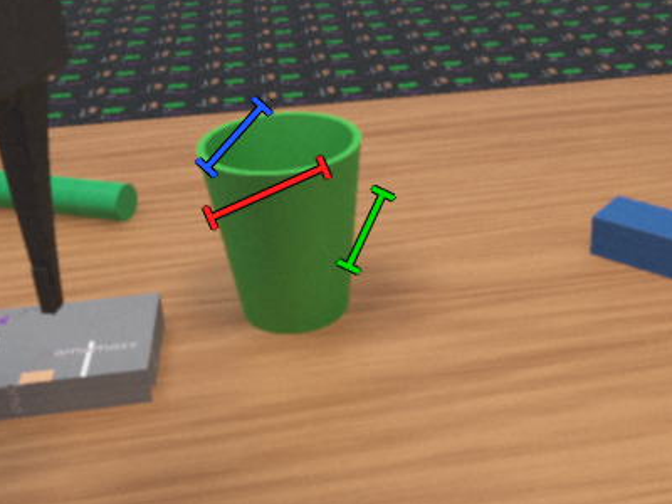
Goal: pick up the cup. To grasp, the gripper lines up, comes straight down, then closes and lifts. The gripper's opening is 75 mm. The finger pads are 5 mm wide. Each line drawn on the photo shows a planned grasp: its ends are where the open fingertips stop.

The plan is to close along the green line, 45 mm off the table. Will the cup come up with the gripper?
No.
